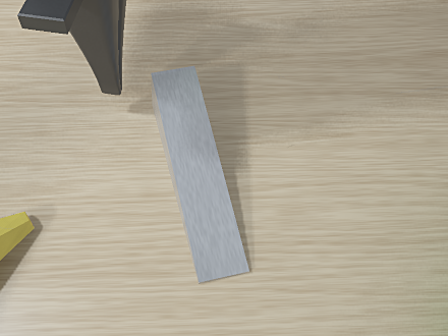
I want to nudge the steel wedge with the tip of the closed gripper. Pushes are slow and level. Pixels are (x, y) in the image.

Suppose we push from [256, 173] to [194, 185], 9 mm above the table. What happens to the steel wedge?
It slides, and turns clockwise by about 20° (seen from above).
